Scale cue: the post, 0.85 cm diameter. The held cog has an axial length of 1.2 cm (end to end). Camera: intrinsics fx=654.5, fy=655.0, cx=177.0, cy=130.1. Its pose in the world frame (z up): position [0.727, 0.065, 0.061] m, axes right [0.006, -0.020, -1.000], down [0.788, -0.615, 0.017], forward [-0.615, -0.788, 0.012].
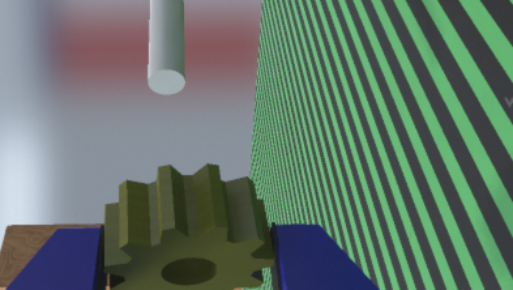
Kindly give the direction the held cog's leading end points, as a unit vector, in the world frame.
[-1.00, -0.04, 0.06]
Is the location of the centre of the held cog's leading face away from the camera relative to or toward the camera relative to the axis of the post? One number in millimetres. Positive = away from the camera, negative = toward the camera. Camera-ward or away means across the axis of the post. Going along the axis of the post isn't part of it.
-7.3
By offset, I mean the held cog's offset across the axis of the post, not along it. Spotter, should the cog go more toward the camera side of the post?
No
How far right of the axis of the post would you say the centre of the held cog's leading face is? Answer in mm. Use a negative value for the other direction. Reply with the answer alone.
3.5
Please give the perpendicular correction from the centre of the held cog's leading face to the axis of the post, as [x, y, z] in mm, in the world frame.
[0.0, -7.3, 3.6]
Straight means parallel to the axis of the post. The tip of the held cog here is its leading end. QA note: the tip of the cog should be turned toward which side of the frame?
Right
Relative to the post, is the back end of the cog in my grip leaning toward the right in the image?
Yes
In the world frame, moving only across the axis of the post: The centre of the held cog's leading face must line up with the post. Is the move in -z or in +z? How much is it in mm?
3.6 mm +z
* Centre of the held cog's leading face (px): [184, 211]
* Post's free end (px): [166, 82]
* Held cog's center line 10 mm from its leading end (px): [188, 259]
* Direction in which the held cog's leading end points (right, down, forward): [-0.07, -0.76, 0.64]
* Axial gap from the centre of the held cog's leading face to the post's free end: 38.6 mm
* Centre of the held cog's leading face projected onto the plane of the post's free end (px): [181, 60]
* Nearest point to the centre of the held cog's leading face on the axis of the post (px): [165, 231]
